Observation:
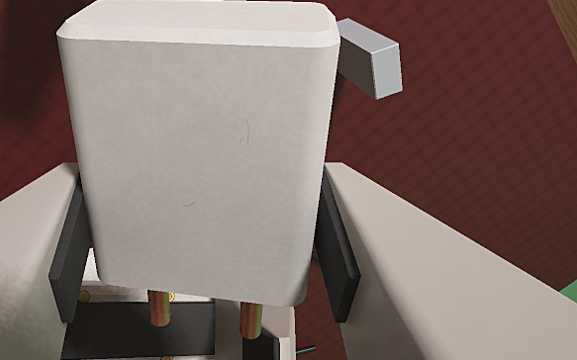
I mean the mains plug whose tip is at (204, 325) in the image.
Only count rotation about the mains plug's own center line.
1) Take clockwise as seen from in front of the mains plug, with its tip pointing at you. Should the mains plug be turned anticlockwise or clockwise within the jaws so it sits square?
Clockwise
